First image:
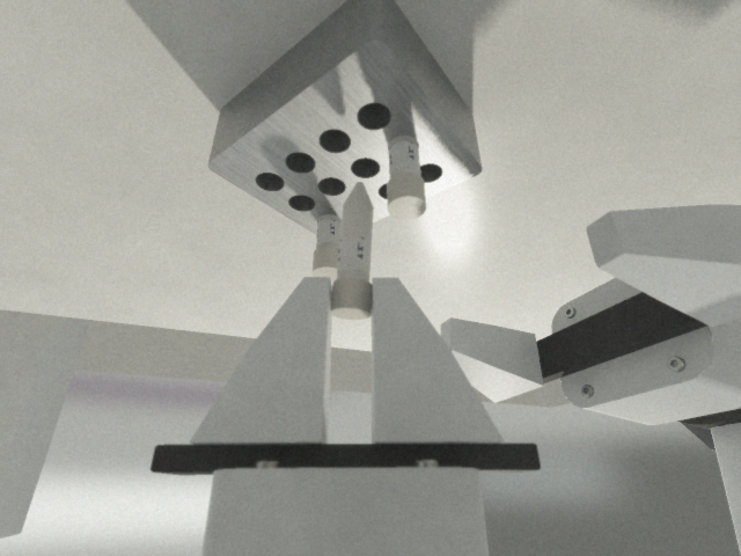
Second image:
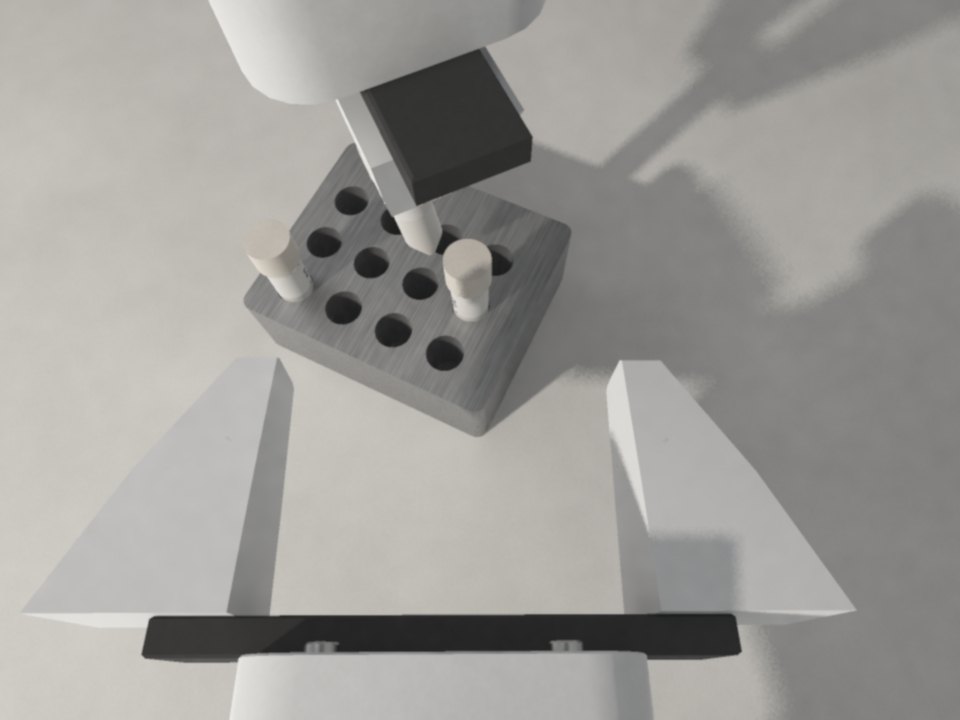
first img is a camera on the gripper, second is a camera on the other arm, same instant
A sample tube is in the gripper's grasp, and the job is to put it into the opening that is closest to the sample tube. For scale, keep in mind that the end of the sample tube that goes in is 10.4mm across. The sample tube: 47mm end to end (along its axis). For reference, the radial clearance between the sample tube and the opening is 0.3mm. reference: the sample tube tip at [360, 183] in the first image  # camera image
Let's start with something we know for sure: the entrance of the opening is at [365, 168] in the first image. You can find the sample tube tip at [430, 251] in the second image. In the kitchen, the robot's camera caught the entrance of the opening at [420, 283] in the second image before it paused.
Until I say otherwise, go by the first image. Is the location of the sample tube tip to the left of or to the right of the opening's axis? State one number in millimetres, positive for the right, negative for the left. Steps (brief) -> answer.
Tip at [360, 183], opening at [365, 168]
Gap along the axis ≈ 11.8 mm
Pushed straight in, it lands at [360, 157]
Its miss has a component of 5.4 px to the left
Scale that way ≈ 2.76 px/mm
Offset = 5.4 / 2.76 = 2.0 mm
Answer: -2.0
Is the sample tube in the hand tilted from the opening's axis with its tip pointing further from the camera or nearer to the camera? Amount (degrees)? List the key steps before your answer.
If it were straight, the sample tube would be seen about 50° from end-on
It's seen about 56° from end-on
Its back end leans 56 - 50 = 6° further from the camera, so its tip points nearer to the camera
Answer: nearer, 6°
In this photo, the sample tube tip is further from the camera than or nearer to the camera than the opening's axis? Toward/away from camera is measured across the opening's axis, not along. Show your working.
The first image: tip at [360, 183], opening at [365, 168]
The second image: tip at [430, 251], opening at [420, 283]
Let g be the gap along the axis, d the offset away from the first image's camera, and s the offset to the right in the first image
s ≈ -1.9 mm
In the first image it looks 5.1 mm out along the axis: 0.74 g + 0.67 d + 0.01 s = 5.1
In the second image it looks 4.9 mm across the axis (right is positive): -0.98 d + 0.2 s = 4.9
Solving: g = 11.8 mm, d = -5.4 mm
Answer: nearer
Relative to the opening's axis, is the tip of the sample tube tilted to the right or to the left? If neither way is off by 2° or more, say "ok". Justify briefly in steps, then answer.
Tip at [360, 183]
30 mm back along its center line: [354, 263]
If it were straight, that would be at [359, 259]
The difference has a component of 5.5 px to the left
At about 3.18 px/mm, that's 5.5 / 3.18 = 1.7 mm
Its back end leans asin(1.7 / 30) = 3° that way, so its tip points to the right
Answer: right
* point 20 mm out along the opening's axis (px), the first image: [365, 212]
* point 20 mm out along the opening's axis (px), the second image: [412, 248]
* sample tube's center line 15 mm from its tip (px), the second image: [418, 221]
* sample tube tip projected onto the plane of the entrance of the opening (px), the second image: [434, 271]
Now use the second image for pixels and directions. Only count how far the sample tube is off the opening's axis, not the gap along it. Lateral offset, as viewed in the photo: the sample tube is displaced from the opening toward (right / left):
Right
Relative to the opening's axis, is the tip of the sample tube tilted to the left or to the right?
right
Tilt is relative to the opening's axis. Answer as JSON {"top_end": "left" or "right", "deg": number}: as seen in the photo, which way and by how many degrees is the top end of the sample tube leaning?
{"top_end": "left", "deg": 7}
